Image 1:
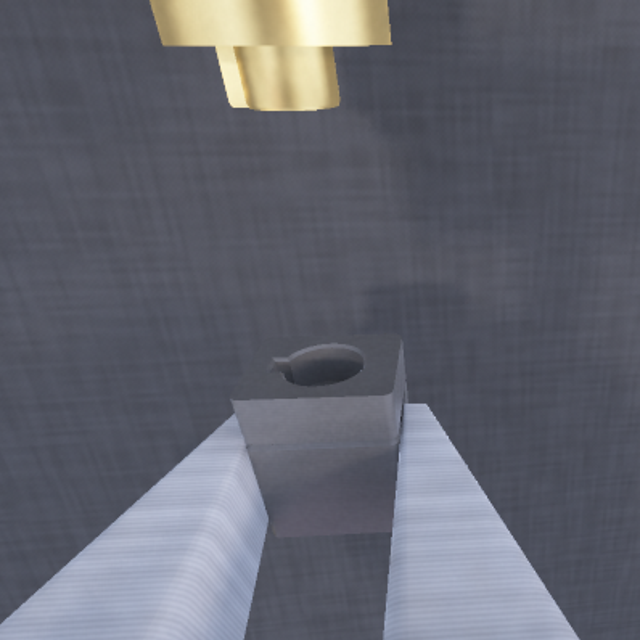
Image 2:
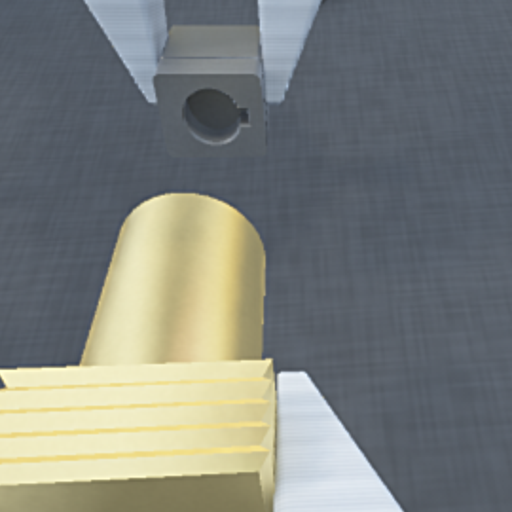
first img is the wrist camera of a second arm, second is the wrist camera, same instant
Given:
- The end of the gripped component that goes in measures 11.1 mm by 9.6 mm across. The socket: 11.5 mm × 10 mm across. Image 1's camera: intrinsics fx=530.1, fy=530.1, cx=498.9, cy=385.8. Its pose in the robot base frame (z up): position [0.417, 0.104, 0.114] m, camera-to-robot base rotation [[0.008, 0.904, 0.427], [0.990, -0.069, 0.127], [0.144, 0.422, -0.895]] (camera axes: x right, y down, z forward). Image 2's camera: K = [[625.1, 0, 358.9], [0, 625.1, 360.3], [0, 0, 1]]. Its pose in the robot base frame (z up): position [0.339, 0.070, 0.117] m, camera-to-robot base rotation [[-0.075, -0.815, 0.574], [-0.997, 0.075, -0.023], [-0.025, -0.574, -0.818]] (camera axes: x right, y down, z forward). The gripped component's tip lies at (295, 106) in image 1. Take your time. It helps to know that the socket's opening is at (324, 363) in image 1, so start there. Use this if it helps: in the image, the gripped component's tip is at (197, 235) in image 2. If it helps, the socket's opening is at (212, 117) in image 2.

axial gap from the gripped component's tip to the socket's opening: 28.8 mm
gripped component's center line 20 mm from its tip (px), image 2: (183, 322)
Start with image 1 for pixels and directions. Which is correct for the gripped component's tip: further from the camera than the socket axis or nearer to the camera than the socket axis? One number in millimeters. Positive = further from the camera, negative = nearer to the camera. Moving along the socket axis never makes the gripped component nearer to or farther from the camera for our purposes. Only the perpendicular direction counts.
5.1
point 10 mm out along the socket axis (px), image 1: (309, 290)
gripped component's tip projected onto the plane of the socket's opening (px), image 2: (213, 145)
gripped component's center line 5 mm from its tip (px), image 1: (284, 51)
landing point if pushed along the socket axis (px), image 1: (336, 343)
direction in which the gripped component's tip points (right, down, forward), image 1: [0.00, 0.84, 0.55]
